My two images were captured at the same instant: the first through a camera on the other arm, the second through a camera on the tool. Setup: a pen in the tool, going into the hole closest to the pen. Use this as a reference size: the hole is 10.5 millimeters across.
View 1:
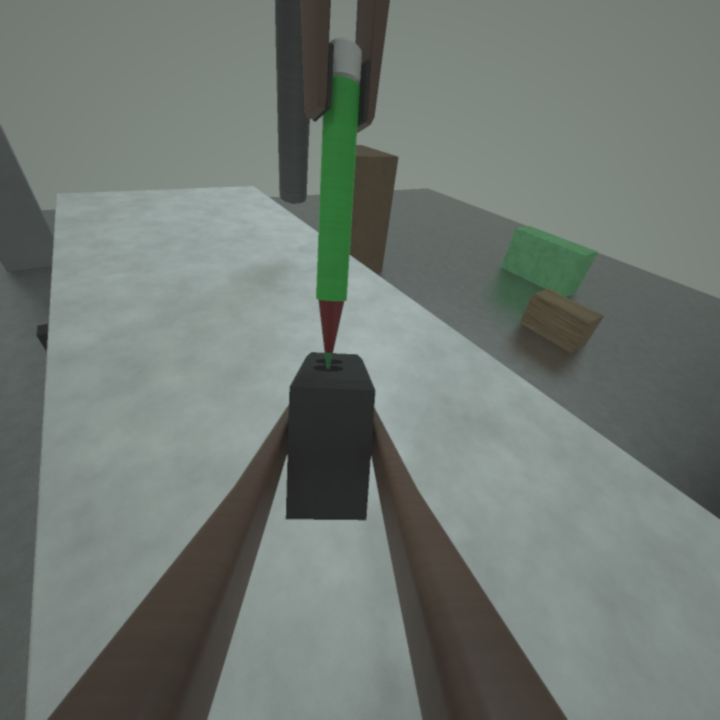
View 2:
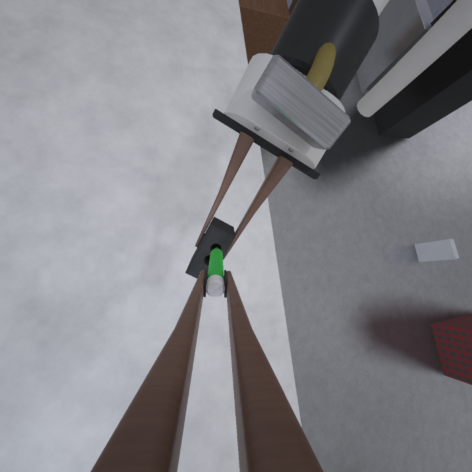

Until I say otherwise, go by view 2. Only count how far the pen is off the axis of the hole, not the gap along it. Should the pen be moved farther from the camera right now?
Yes
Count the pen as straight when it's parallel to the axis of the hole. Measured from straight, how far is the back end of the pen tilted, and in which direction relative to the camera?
4.7°, toward the camera
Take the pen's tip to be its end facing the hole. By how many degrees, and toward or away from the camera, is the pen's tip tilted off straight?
4.7 degrees, away from the camera.
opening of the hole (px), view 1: (328, 368)
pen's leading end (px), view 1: (328, 368)
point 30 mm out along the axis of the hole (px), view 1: (332, 278)
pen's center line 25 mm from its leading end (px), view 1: (331, 293)
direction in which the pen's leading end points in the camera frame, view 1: [-0.07, 0.97, 0.24]
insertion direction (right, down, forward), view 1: [-0.06, 0.99, 0.16]
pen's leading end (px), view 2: (216, 247)
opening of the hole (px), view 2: (215, 248)
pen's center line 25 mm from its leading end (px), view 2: (216, 255)
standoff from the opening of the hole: 0 mm
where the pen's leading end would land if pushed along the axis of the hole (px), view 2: (216, 247)
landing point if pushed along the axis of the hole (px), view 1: (328, 369)
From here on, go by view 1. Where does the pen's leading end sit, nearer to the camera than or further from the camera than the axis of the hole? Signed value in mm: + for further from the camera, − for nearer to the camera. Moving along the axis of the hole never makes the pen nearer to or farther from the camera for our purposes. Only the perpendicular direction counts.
-2
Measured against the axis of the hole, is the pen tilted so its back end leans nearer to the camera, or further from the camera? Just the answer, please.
nearer
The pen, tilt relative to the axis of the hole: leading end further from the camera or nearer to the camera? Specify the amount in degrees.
4.9° further
